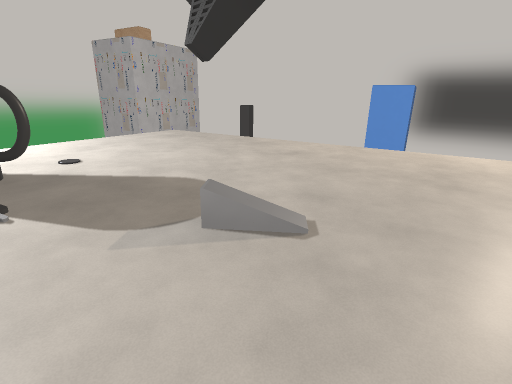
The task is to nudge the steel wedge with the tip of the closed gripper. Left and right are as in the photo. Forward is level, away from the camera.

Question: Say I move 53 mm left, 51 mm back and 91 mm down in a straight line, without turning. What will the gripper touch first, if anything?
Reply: Nothing
